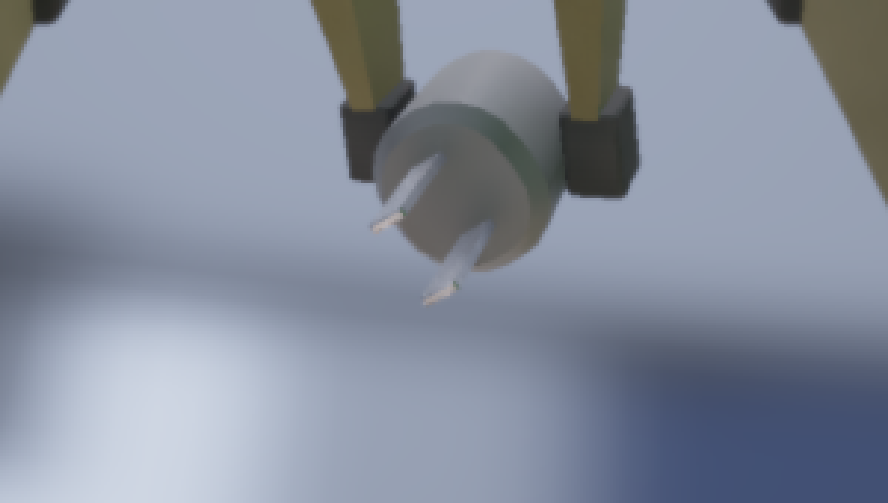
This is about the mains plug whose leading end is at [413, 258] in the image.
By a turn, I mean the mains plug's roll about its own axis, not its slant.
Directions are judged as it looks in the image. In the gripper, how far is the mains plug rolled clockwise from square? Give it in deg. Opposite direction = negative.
-31
